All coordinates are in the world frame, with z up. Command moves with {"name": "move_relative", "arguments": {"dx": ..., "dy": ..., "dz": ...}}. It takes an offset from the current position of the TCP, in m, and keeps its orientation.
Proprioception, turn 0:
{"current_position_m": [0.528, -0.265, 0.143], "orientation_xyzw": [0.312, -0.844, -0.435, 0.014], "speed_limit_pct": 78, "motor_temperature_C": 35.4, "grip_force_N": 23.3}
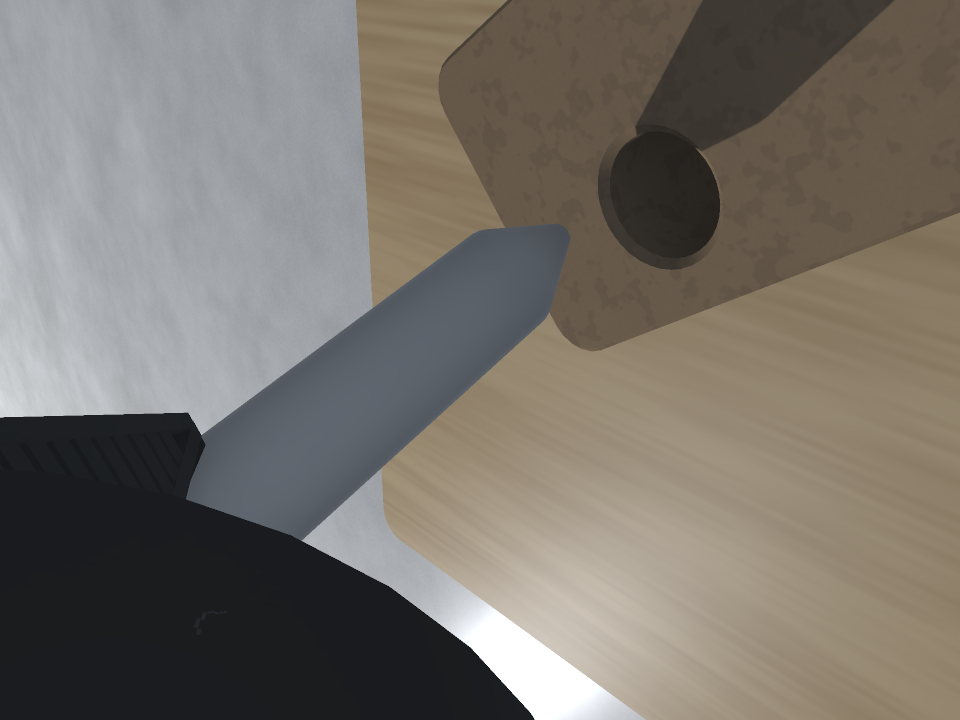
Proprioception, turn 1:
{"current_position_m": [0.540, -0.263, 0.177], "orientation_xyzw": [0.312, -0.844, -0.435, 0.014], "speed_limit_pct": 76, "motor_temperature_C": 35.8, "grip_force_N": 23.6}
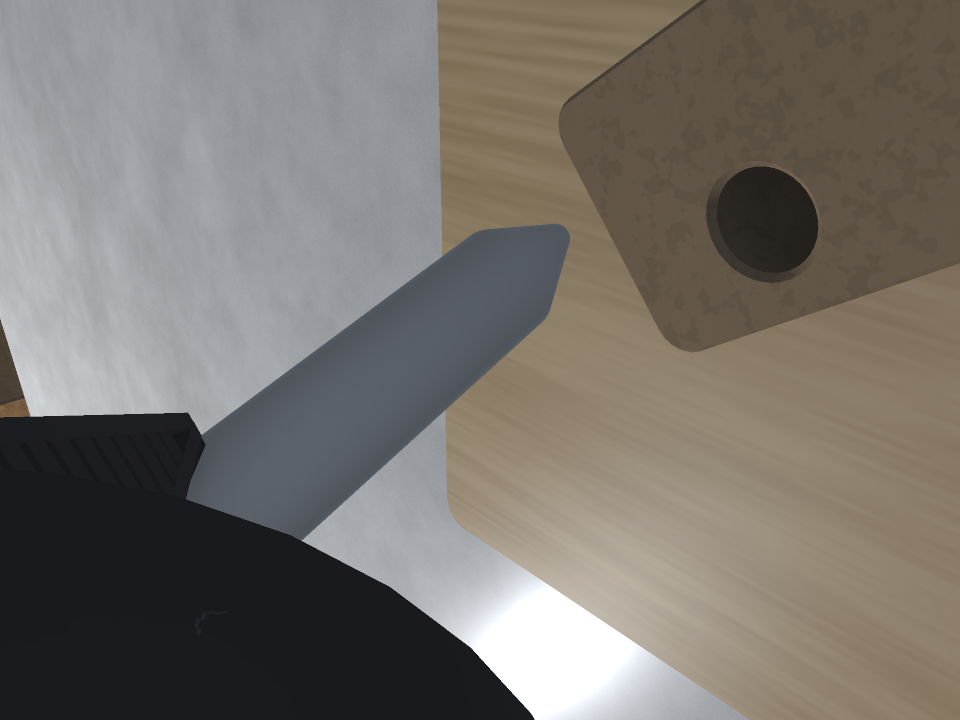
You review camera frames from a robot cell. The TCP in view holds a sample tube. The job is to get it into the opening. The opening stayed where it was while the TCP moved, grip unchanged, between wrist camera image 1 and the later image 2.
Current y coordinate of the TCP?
-0.263
